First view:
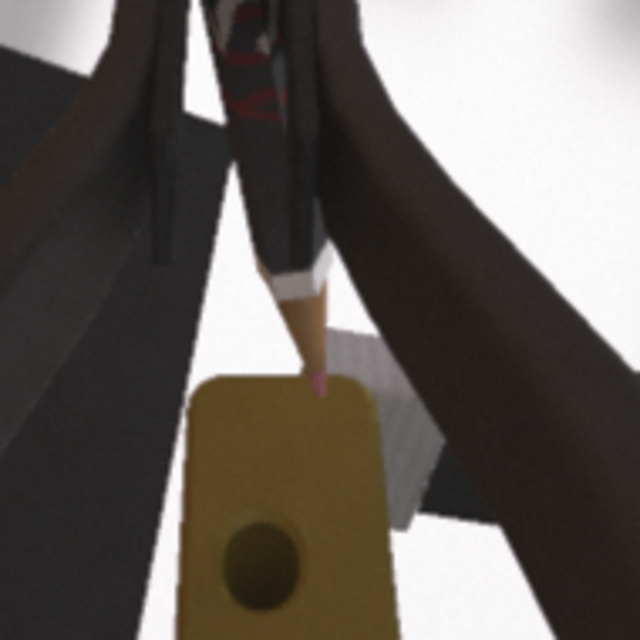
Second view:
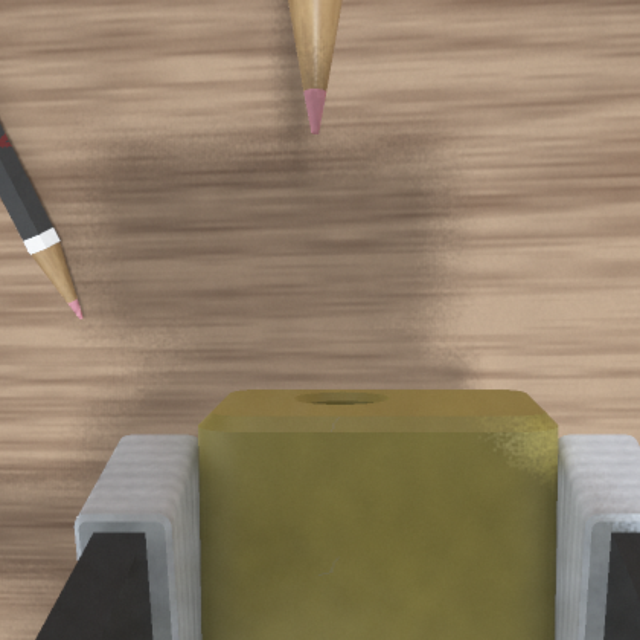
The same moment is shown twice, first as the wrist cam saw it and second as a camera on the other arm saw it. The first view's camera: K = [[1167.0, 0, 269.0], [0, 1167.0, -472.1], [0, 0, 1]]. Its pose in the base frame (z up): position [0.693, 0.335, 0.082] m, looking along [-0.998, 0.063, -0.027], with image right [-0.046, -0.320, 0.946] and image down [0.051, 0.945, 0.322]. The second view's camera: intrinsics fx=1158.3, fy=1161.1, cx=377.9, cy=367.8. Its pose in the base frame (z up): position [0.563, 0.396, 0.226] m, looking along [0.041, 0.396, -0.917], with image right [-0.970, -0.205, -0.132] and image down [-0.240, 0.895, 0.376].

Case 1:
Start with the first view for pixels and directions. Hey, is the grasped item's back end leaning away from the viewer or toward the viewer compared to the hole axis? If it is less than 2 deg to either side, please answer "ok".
ok
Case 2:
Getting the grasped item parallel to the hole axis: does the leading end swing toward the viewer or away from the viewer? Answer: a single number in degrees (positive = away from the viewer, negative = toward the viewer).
-1
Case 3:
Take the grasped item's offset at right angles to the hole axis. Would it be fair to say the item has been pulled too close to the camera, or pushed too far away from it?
pulled
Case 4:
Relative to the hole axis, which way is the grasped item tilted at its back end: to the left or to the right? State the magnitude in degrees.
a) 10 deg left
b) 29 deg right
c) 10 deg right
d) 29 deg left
a
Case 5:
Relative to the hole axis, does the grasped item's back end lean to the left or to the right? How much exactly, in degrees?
Left, 10 deg
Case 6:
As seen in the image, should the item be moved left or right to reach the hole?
Left
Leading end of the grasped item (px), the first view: [321, 394]
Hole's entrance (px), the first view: [261, 559]
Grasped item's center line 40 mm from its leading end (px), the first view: [256, 71]
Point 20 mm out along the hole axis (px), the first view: [265, 423]
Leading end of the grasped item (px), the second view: [315, 133]
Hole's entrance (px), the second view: [341, 398]
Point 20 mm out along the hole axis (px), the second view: [340, 209]
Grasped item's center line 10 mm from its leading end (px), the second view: [315, 35]
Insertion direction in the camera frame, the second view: [0.00, 0.99, 0.10]
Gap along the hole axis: 27.4 mm
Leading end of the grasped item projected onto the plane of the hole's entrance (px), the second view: [316, 404]
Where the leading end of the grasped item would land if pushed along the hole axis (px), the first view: [312, 584]
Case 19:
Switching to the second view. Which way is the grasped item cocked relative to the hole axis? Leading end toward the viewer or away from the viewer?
Toward
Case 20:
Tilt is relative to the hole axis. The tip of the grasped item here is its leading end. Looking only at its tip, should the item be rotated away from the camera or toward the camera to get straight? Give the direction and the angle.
Away from the camera, 11°
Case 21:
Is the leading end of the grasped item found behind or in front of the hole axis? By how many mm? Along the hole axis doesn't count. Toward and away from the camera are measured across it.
In front, 5.3 mm
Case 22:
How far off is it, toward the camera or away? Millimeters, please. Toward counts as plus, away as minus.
+5.3 mm
